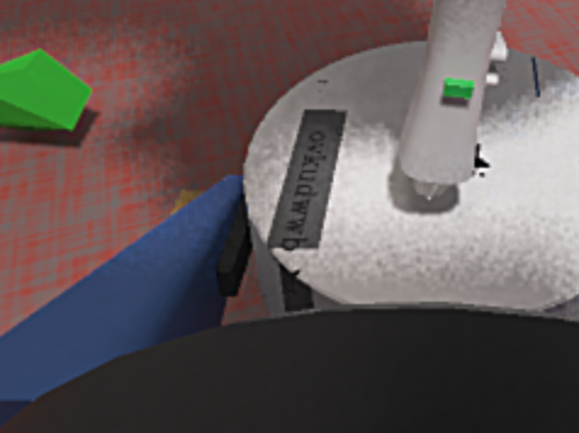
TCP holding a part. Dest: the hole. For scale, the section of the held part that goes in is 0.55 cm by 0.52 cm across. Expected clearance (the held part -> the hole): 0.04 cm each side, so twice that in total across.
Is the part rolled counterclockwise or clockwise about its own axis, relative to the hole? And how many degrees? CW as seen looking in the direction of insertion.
counterclockwise, 6 degrees
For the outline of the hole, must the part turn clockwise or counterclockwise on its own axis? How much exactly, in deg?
clockwise, 6 degrees
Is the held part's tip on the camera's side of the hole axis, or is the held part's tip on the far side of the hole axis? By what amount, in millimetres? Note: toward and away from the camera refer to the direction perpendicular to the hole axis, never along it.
camera's side, 9.2 mm
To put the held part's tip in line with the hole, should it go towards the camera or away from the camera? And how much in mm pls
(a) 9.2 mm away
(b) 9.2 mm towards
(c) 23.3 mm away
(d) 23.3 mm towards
a
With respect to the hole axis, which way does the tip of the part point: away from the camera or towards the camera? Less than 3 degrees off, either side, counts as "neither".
towards
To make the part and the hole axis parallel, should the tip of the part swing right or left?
right
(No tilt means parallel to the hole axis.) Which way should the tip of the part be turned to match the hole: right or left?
Right
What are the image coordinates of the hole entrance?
[463, 159]
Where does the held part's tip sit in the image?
[428, 191]
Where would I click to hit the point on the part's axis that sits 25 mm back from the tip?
[466, 12]
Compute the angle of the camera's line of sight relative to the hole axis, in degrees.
47 degrees
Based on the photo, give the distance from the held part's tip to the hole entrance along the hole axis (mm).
3.0 mm
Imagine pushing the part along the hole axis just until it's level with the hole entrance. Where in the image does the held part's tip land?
[427, 209]
